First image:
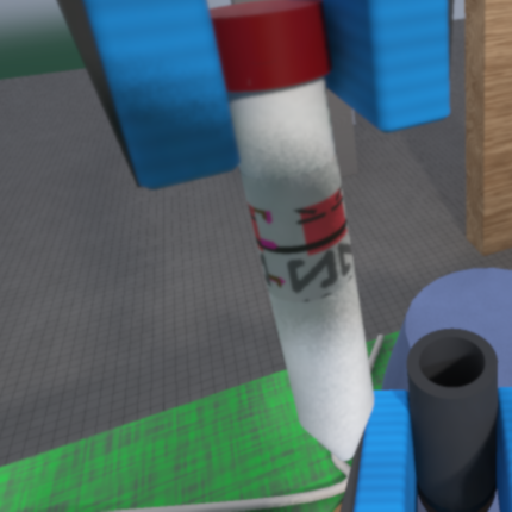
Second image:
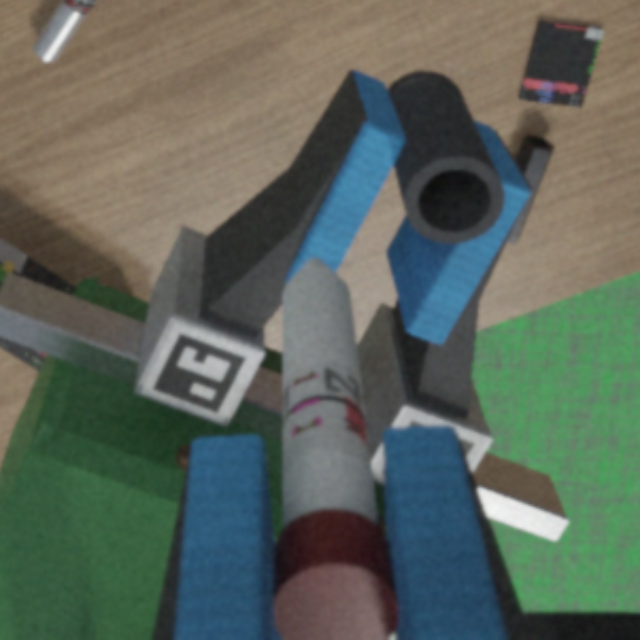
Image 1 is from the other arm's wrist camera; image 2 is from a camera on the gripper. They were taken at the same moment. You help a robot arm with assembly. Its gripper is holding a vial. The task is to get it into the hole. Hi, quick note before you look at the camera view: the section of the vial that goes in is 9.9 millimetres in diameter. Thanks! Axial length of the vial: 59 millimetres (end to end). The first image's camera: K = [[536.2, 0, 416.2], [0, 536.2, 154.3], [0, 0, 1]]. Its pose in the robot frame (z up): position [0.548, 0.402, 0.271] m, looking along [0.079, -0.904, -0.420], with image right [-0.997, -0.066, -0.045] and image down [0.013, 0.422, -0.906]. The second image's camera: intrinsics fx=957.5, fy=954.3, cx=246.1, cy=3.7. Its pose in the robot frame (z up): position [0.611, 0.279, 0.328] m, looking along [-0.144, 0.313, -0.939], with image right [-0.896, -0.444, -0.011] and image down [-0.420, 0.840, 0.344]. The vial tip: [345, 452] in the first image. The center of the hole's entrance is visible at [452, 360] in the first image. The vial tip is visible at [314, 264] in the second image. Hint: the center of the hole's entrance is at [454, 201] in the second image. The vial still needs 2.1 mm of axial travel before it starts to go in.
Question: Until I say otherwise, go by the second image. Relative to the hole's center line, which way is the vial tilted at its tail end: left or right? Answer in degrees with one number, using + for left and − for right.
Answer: 0
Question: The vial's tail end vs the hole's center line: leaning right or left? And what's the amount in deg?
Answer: 0°
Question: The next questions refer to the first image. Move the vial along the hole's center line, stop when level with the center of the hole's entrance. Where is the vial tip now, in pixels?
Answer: [347, 462]
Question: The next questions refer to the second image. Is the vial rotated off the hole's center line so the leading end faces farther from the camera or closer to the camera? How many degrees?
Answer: farther, 3°
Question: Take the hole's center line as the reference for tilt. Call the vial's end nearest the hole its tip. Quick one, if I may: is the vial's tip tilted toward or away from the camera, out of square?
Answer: Away
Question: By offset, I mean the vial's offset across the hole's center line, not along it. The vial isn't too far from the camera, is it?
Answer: Yes, it is.
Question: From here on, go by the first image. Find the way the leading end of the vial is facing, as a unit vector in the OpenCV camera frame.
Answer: [0.09, 0.92, 0.38]
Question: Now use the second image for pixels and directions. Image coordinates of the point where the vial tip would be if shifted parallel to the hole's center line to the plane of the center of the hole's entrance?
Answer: [313, 256]
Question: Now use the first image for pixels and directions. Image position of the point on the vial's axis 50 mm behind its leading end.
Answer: [276, 98]
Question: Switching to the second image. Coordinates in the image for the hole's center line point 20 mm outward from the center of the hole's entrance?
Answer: [482, 282]
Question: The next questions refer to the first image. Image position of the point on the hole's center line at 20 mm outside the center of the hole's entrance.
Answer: [448, 261]
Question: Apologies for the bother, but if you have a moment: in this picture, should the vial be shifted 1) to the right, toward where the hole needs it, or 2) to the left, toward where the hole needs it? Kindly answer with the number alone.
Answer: 1
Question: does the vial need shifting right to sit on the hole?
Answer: yes
